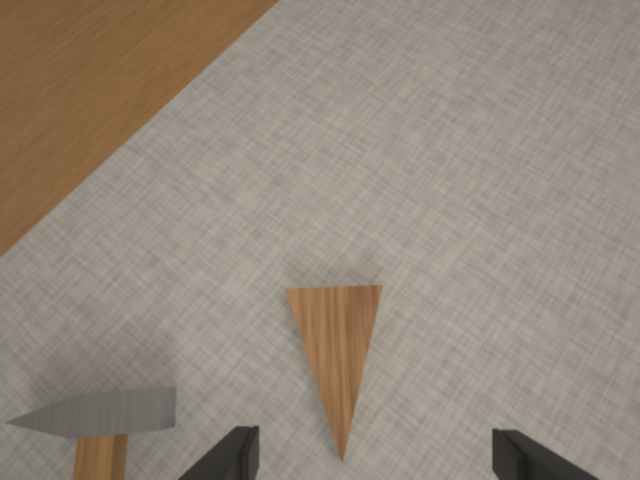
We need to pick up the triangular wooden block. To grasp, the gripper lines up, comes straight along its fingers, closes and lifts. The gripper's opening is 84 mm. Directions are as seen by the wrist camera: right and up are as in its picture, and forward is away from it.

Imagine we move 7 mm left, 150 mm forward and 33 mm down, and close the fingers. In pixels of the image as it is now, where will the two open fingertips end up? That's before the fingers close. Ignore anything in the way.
[280, 386] and [394, 387]

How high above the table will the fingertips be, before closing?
8 mm

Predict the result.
It's held firmly, and lifts cleanly.
